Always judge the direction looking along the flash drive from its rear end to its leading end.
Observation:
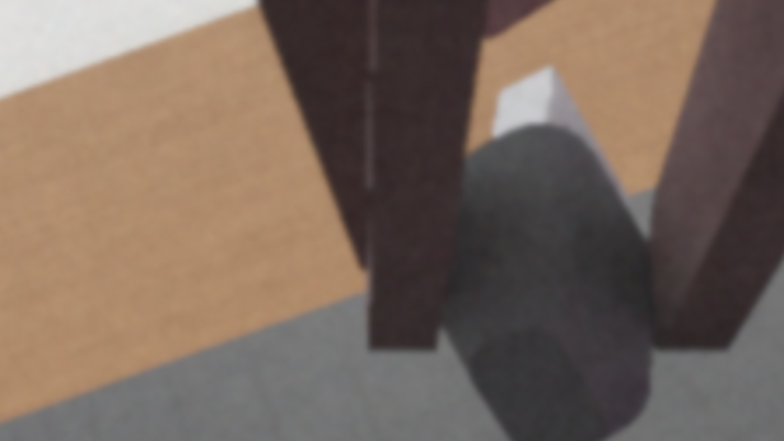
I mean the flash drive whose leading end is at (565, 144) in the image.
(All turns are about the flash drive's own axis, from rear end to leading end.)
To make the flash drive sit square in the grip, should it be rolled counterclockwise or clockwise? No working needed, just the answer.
Clockwise
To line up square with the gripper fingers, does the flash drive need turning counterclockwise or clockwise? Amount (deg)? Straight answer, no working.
32 degrees clockwise
